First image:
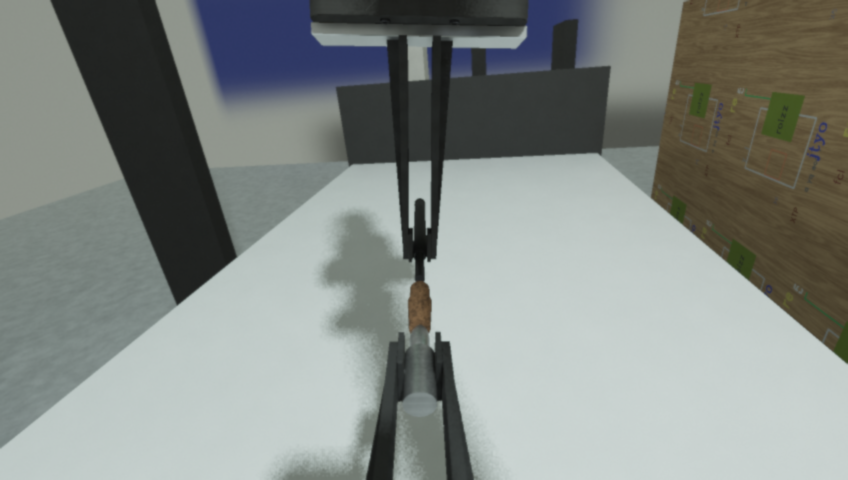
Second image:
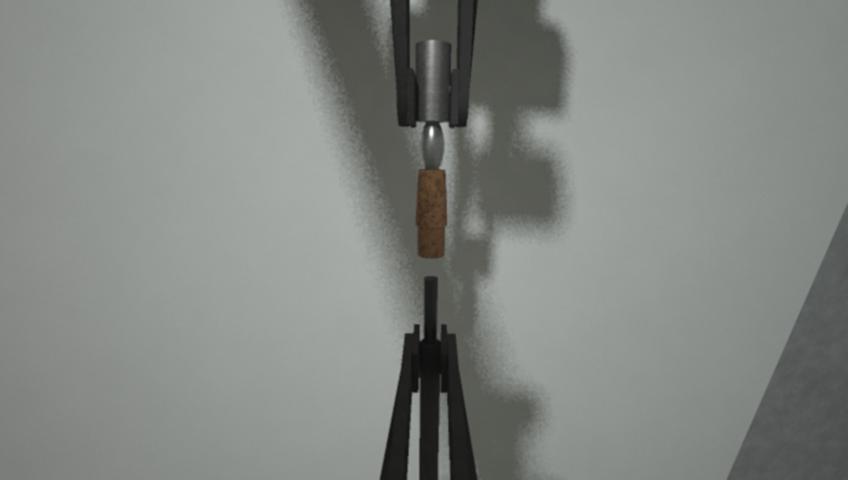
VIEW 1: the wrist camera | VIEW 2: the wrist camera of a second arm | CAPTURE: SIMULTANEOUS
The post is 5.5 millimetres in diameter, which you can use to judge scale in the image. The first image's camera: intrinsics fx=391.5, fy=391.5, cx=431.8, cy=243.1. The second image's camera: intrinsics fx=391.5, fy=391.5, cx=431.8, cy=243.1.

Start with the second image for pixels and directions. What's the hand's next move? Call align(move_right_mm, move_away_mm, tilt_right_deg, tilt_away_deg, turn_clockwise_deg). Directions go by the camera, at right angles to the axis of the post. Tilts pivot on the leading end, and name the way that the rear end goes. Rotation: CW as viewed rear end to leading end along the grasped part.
align(0.0, 0.0, 0, 0, 0)

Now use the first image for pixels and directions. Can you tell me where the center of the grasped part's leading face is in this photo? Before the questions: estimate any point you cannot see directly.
[419, 289]

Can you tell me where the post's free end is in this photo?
[419, 279]

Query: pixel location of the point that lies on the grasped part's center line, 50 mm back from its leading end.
[419, 358]

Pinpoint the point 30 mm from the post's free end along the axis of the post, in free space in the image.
[419, 313]

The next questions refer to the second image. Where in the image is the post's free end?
[430, 278]

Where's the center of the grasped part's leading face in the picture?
[431, 255]

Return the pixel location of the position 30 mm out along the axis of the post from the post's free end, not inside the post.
[431, 199]

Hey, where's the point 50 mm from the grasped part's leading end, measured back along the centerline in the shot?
[432, 115]

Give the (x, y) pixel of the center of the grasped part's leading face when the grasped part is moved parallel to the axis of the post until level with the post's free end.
[430, 278]

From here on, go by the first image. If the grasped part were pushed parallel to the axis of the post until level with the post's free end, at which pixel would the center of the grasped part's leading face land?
[419, 279]

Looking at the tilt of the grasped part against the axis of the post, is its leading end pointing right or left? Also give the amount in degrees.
0 degrees
